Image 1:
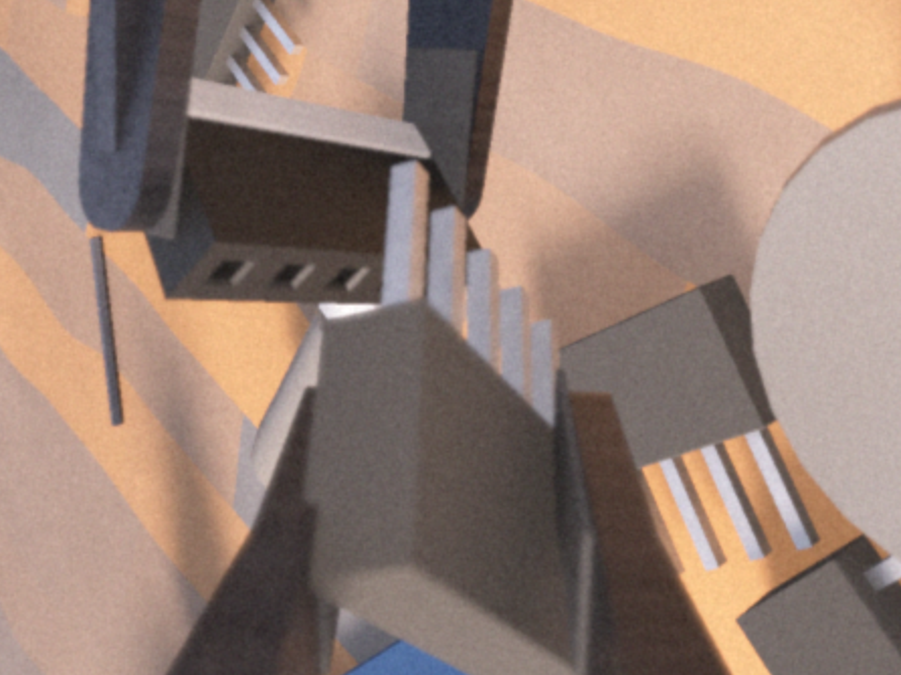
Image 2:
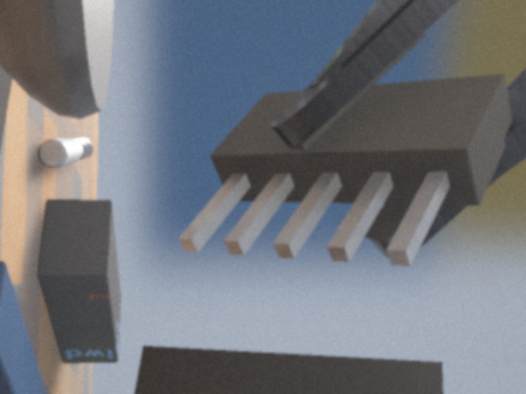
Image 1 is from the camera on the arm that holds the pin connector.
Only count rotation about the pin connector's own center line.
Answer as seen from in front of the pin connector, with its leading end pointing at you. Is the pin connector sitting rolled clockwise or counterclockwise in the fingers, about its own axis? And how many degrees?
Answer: clockwise, 26°
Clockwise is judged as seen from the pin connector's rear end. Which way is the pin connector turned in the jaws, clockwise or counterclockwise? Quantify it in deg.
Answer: counterclockwise, 26°
